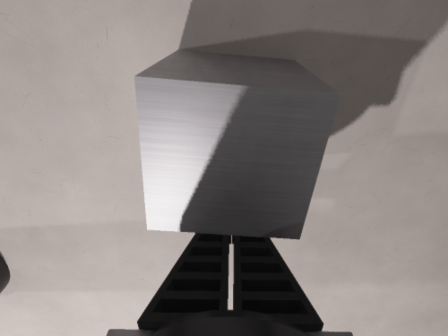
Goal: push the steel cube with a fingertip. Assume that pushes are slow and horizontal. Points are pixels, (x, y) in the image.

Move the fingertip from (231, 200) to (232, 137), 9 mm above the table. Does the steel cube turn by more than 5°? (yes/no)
no

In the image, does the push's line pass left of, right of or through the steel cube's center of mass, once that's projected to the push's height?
Through it

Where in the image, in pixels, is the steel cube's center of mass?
(231, 132)

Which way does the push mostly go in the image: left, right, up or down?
up
